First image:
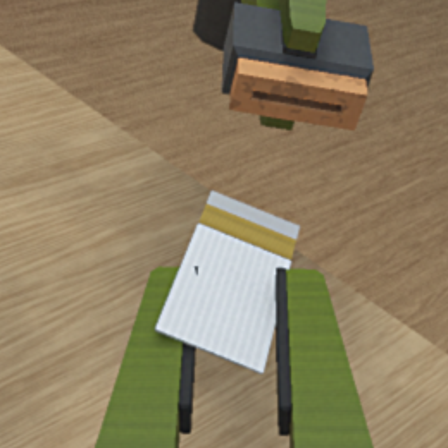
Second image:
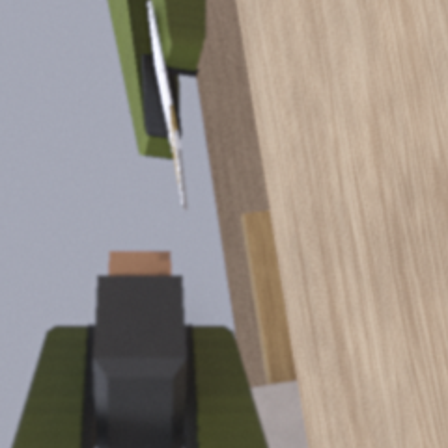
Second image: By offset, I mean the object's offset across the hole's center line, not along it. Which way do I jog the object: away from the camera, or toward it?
away
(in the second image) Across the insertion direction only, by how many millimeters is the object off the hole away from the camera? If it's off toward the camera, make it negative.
-6.7 mm
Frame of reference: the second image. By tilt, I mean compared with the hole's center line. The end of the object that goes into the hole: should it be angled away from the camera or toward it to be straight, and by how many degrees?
Toward the camera, 13°
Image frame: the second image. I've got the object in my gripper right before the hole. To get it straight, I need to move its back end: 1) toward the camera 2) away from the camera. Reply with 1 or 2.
2
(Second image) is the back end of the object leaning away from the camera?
no
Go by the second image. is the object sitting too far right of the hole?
yes
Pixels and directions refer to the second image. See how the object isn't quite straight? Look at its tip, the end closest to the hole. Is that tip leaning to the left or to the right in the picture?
Right
